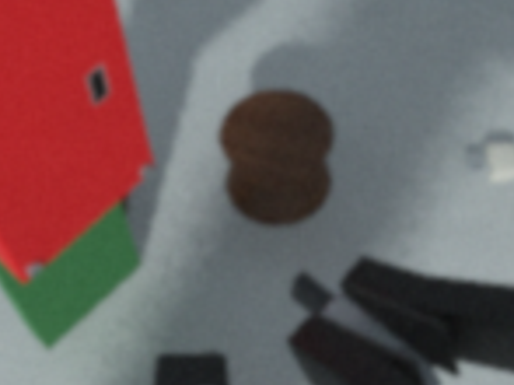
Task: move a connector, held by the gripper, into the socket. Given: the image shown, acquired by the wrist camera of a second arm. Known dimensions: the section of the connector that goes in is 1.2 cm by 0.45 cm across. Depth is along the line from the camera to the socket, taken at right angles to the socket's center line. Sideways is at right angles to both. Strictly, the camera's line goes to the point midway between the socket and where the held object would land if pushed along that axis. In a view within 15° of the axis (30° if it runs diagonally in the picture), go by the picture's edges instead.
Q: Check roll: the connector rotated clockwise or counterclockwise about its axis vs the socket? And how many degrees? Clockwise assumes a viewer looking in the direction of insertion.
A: Unclear from this view: somewhere between 13° clockwise and 23° counterclockwise. A closer look or another angle would help.
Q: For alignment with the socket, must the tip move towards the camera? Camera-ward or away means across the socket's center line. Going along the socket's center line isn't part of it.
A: Yes
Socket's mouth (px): (98, 85)
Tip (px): (296, 283)
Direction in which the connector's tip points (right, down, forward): [-0.72, -0.52, 0.47]
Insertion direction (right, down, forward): [-0.74, -0.44, 0.51]
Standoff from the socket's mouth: 81 mm
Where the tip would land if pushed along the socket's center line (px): (98, 132)
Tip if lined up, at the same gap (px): (308, 238)
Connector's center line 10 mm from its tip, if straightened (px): (325, 304)
